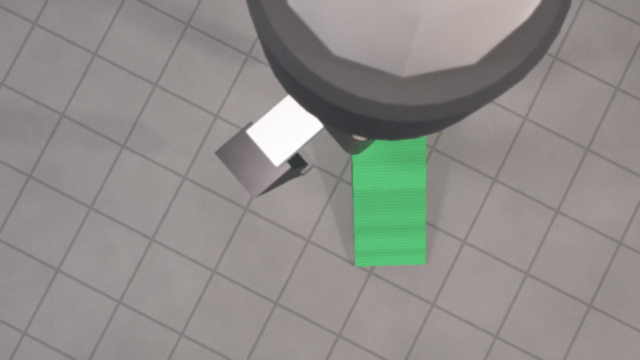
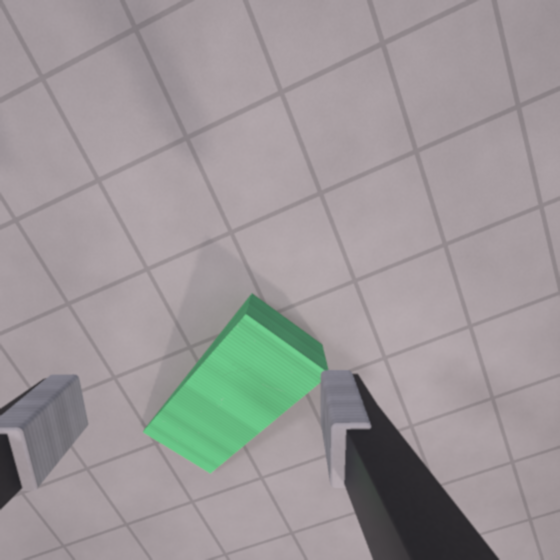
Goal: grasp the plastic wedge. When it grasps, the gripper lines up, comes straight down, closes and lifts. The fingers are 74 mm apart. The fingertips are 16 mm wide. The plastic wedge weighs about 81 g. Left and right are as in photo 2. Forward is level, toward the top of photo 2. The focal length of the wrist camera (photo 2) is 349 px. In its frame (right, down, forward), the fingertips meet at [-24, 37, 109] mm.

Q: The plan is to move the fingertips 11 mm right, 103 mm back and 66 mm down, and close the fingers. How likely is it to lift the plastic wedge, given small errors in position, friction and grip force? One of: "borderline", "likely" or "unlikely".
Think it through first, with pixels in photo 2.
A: Open fingertips: [193, 487] and [322, 486]
Their height above the table: 15 mm
Way in: clear.
Between the pads: nothing. They close 9 mm short of it.
Answer: unlikely

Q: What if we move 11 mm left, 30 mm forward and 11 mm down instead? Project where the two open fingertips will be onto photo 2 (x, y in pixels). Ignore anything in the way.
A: [57, 297] and [286, 293]

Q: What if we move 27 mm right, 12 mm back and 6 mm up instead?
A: [166, 446] and [408, 443]
